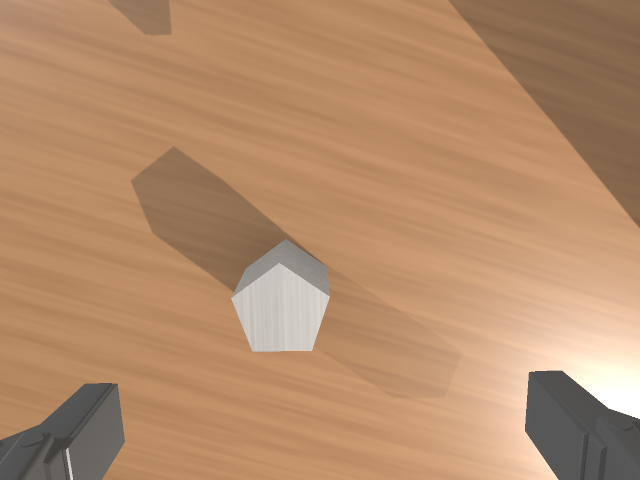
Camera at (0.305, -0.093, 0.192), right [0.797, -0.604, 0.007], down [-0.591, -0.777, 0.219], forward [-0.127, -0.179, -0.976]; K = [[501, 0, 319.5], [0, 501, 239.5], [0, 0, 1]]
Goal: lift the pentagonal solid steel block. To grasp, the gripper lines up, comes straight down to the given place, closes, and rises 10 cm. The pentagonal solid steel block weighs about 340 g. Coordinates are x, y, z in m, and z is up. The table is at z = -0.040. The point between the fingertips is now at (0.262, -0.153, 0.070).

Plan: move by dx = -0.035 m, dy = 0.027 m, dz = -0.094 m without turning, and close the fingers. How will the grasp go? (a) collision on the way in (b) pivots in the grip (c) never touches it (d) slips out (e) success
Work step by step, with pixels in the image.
Open fingertips: (102, 297) and (343, 291)
Their height above the table: 0.017 m
Way in: clear.
The fingers overlap it by 0.026 m from their tips.
Width at the pads: 0.036 m
Once gripped, the pads press on it head-on.
Weight: about 340 g
Center of mass: (284, 294), 0.001 m horizontally from the middle of where it's gripped
The pads can hold that.
Answer: e
